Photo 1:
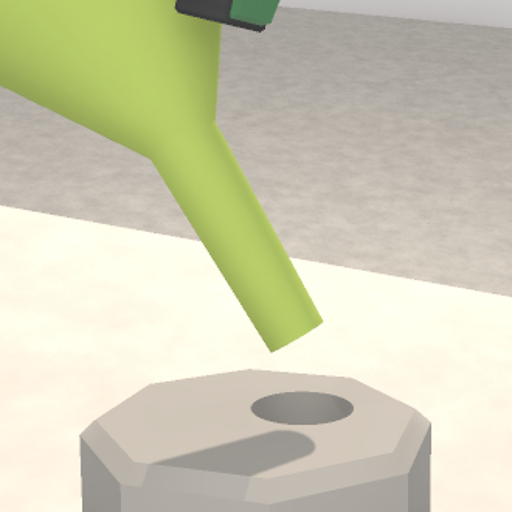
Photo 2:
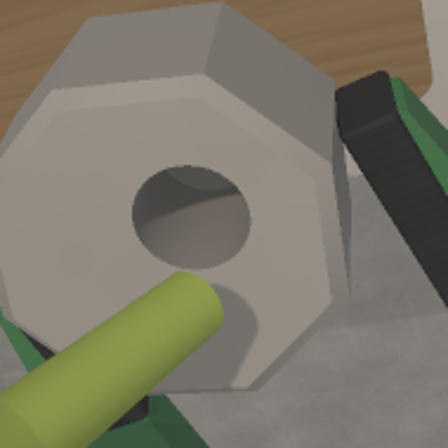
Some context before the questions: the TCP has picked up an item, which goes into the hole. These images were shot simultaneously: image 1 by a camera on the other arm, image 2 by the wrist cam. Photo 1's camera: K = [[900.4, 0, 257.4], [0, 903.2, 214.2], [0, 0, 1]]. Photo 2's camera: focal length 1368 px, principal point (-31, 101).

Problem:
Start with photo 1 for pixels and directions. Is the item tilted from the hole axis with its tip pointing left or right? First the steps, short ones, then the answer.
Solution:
Tip at (297, 337)
30 mm back along its center line: (181, 137)
If it were straight, that would be at (294, 101)
The difference has a component of 116.5 px left
At about 7.79 px/mm, that's 116.5 / 7.79 = 15.0 mm
Its rear end leans asin(15.0 / 30) = 30° that way, so its tip points right
Final answer: right
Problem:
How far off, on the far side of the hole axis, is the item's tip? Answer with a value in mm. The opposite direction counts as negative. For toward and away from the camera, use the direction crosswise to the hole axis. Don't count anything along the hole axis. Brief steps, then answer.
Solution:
Photo 1: tip at (297, 337), hole at (302, 407)
Photo 2: tip at (194, 302), hole at (190, 218)
Let g be the gap along the axis, d the offset away from photo 1's camera, and s the offset to the right in photo 1
s ≈ -0.6 mm
In photo 1 it looks 8.8 mm out along the axis: 0.95 g + 0.32 d = 8.8
In photo 2 it looks 9.1 mm out along the axis: 0.49 g - 0.7 d - 0.52 s = 9.1
Solving: g = 10.9 mm, d = -4.9 mm
Final answer: -4.9
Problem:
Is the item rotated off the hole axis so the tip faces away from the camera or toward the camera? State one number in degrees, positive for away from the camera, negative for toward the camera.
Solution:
-10
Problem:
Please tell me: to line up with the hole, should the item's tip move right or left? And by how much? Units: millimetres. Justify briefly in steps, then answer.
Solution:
Tip at (297, 337), hole at (302, 407)
Gap along the axis ≈ 10.9 mm
Pushed straight in, it lands at (298, 419)
Its miss has a component of 4.2 px left
Scale that way ≈ 7.55 px/mm
Offset = 4.2 / 7.55 = 0.6 mm
Final answer: right, 0.6 mm
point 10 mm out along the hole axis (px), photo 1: (301, 334)
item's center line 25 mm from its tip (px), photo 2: (43, 421)
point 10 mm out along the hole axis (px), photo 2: (180, 261)
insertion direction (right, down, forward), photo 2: [0.25, -0.40, 0.88]
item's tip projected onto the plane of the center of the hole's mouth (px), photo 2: (204, 253)
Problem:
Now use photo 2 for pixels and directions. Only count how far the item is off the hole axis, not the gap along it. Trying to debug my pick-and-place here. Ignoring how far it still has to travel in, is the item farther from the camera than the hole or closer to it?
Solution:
Farther
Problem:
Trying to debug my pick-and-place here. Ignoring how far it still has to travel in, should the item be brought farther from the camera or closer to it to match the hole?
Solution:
Closer
